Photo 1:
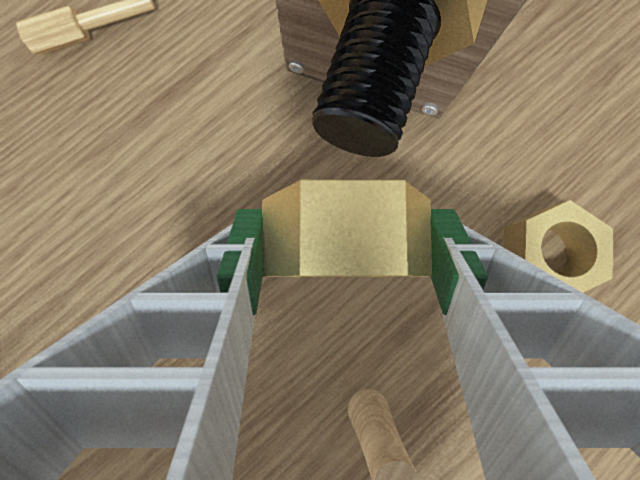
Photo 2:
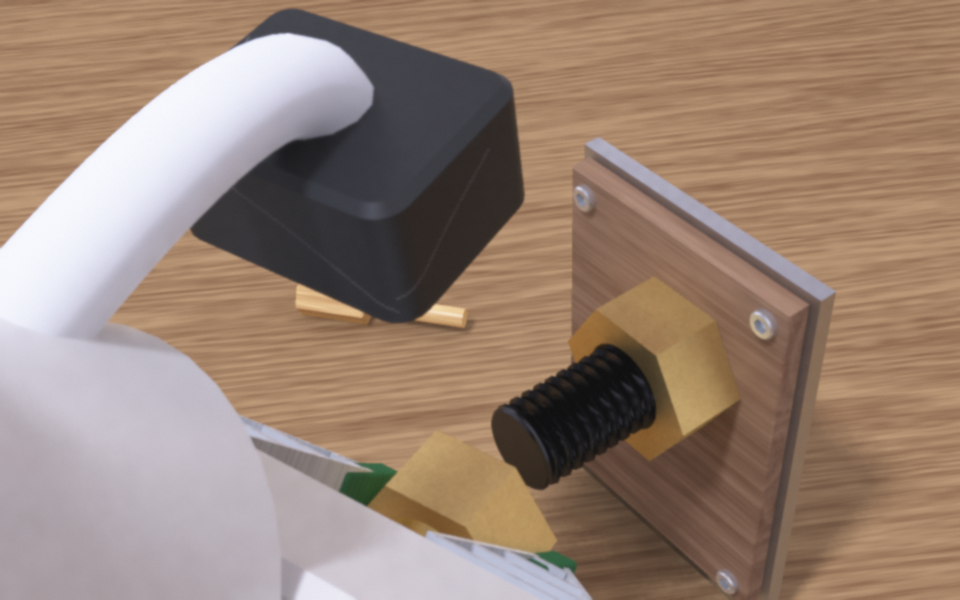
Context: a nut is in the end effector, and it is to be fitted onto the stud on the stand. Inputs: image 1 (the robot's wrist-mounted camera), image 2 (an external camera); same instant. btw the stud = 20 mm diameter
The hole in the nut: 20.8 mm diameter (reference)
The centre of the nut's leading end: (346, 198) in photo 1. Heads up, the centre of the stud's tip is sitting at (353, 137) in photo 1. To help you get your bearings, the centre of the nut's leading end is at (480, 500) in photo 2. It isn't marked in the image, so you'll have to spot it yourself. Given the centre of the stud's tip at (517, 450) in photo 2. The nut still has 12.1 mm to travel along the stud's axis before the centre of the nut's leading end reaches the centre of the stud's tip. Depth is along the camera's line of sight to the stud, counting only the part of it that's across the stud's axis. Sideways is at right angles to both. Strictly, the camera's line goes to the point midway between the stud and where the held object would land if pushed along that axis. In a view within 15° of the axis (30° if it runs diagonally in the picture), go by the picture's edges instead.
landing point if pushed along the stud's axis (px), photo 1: (363, 148)
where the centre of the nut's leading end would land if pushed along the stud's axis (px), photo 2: (526, 471)
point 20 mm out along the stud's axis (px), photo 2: (439, 498)

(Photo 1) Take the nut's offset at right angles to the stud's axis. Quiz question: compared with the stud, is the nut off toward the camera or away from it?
Away from it

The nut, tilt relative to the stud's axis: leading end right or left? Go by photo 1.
left

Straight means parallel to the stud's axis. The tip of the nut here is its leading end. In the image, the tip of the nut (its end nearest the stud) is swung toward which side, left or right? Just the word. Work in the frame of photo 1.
left
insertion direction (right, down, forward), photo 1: [0.32, -0.94, 0.11]

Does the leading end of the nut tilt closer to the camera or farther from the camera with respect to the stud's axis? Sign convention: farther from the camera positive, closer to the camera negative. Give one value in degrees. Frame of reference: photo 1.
0
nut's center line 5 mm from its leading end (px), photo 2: (466, 517)
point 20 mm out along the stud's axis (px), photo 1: (323, 225)
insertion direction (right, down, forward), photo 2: [0.80, -0.43, 0.43]

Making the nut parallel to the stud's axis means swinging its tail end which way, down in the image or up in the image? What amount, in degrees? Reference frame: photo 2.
up, 15°
